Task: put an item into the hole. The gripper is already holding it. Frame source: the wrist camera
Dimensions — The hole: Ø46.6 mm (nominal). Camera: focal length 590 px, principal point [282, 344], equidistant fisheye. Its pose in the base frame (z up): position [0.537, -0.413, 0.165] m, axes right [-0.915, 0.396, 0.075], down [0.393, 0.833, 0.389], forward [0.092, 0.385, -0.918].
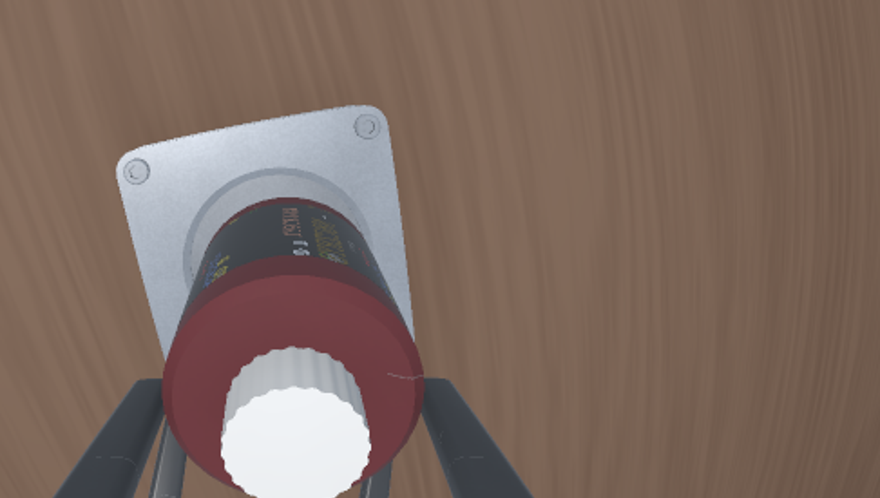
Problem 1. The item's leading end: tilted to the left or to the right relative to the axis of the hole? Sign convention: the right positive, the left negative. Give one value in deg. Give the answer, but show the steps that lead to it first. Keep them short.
Leading end at [287, 280]
50 mm back along its center line: [292, 380]
If it were straight, that would be at [312, 363]
The difference has a component of 23.1 px to the left
At about 5.73 px/mm, that's 23.1 / 5.73 = 4.0 mm
Its back end leans asin(4.0 / 50) = 5° that way, so its leading end points to the right
=> 5
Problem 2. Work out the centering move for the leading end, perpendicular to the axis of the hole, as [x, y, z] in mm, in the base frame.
[0.4, -3.1, 0.0]
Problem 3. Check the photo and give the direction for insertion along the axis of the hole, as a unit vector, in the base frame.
[0.00, 0.00, -1.00]
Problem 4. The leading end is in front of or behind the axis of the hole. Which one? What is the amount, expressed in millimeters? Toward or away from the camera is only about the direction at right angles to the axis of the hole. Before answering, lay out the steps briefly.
Leading end at [287, 280], hole at [279, 264]
Gap along the axis ≈ 6.6 mm
Pushed straight in, it lands at [285, 273]
Its miss has a component of 10.9 px away from the viewer
Scale that way ≈ 3.66 px/mm
Offset = 10.9 / 3.66 = 3.0 mm
=> behind, 3.0 mm
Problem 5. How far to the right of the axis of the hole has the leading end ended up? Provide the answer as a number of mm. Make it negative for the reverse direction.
0.9
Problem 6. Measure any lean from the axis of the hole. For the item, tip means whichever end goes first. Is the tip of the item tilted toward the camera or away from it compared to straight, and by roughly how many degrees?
Toward the camera, 3°
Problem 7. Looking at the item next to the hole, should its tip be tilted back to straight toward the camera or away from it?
Its tip should be tilted back away from the camera.
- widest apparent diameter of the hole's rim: 177 px
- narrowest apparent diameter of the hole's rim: 169 px
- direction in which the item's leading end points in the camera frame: [-0.01, -0.45, 0.89]
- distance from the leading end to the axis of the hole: 3.1 mm
